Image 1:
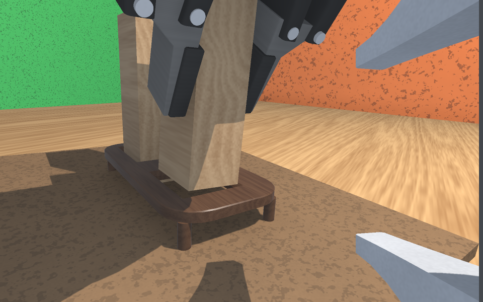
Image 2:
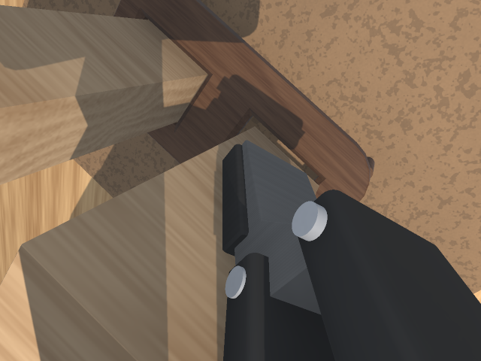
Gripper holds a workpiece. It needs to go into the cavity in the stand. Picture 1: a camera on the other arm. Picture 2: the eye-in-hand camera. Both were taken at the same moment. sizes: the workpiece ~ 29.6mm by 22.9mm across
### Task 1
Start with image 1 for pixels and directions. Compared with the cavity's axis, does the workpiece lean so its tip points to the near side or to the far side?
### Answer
Near side
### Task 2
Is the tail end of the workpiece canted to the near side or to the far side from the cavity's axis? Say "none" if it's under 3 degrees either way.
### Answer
none
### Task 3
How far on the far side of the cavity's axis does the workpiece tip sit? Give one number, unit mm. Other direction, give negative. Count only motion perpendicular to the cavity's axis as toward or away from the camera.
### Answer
-2.7
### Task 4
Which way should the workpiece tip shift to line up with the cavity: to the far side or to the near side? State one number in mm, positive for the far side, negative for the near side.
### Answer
2.7
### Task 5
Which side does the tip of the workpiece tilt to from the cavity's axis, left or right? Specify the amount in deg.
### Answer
3 degrees left
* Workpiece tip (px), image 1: (196, 176)
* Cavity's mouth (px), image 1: (194, 178)
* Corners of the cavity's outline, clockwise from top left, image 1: (154, 172), (200, 165), (236, 184), (184, 195)
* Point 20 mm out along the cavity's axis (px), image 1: (194, 134)
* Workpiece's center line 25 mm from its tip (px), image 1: (200, 119)
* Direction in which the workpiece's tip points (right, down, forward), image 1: [-0.11, 0.97, 0.21]
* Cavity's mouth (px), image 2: (262, 170)
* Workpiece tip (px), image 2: (265, 178)
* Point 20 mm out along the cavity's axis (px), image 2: (240, 191)
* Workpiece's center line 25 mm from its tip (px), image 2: (241, 203)
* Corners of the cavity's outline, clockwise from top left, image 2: (250, 116), (317, 178), (272, 220), (212, 164)
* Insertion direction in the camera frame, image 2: [0.38, -0.34, 0.86]
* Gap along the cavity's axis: 1.8 mm
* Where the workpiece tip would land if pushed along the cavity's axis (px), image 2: (267, 176)
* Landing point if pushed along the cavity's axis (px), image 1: (196, 180)
